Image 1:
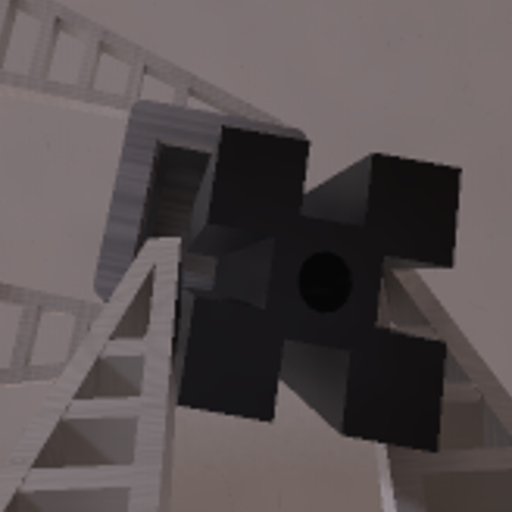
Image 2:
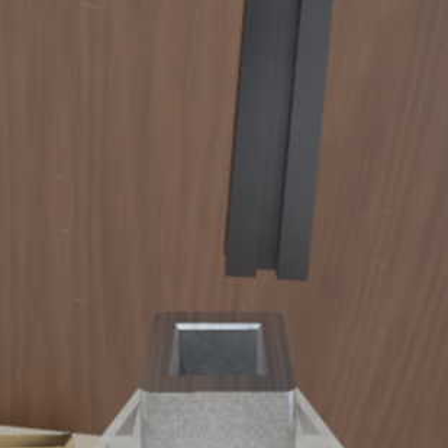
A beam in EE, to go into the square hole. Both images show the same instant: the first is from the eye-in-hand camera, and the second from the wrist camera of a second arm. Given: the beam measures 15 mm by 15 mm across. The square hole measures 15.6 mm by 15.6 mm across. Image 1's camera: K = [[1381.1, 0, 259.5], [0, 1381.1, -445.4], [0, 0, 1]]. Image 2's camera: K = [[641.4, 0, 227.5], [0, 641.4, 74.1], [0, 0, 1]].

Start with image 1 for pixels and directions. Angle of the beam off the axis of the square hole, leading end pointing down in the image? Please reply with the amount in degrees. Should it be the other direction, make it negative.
-5
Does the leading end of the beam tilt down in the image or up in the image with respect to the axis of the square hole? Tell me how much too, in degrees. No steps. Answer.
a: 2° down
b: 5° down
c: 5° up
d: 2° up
c
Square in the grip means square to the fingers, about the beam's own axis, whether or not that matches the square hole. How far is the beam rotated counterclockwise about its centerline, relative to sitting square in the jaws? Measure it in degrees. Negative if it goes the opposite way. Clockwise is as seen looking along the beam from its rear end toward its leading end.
-11
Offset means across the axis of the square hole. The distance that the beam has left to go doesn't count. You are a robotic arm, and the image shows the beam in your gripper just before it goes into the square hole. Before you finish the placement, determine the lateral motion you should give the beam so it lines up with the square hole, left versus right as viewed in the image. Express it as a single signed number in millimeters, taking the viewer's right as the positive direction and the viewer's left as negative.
-5.3 mm
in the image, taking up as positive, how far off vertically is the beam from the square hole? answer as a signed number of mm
-9.7 mm
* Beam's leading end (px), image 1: (239, 278)
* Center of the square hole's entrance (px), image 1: (203, 211)
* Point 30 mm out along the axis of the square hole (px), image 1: (197, 178)
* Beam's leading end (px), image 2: (262, 263)
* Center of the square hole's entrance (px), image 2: (218, 347)
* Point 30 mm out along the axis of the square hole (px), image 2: (218, 192)
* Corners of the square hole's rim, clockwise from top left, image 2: (178, 325), (257, 325), (262, 372), (173, 372)
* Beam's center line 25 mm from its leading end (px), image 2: (274, 136)
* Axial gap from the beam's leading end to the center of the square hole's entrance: 13.4 mm
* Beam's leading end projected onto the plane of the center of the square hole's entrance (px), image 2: (262, 328)
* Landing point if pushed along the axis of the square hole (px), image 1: (239, 288)
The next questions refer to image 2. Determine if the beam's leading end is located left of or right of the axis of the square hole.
Right
